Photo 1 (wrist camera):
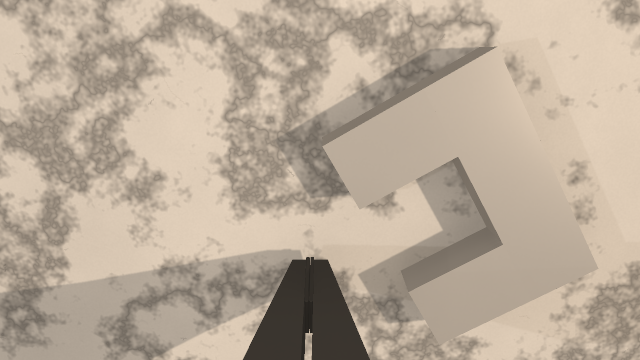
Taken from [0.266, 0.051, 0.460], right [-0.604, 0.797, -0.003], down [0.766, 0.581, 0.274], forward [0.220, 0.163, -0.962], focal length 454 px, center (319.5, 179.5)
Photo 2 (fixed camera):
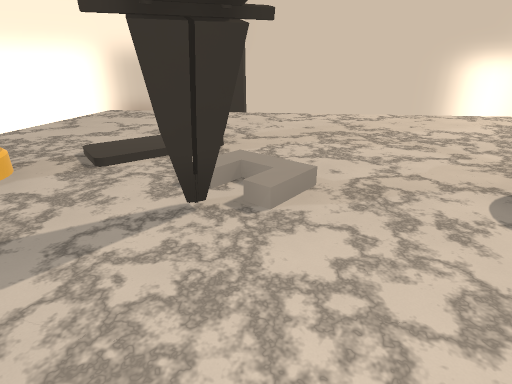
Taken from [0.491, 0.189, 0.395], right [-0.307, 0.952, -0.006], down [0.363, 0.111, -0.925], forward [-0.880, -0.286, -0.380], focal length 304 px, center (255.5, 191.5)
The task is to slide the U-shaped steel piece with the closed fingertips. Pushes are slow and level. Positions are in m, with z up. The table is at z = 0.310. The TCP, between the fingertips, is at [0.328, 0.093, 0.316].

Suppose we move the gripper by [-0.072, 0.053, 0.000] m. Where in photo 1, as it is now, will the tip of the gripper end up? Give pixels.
[566, 202]

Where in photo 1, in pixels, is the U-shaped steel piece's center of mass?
[469, 196]

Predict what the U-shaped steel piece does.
It slides, and turns counterclockwise by about 40° (seen from above).
